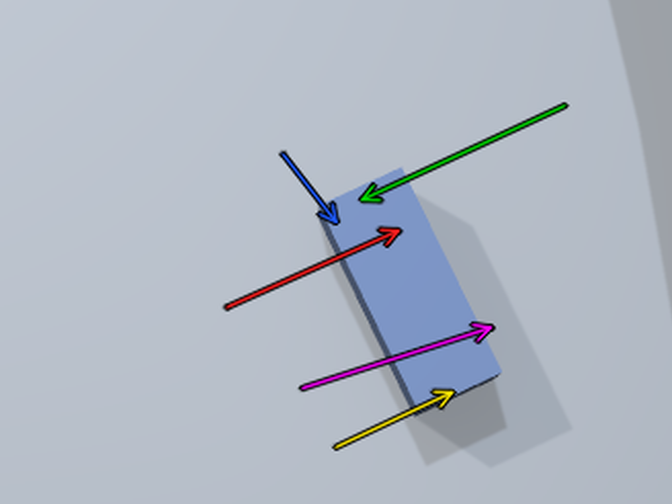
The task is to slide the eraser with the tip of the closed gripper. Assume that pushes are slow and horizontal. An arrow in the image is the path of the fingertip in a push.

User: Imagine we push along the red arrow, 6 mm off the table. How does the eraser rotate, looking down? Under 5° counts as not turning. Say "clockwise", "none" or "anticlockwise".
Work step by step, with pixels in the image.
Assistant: The push goes from (226, 307) to (398, 230).
In the image, it goes mostly right.
The center of mass is at (408, 293).
The push's line passes above the center of mass.
Pushing right, above the center of mass, turns it clockwise.
Answer: clockwise
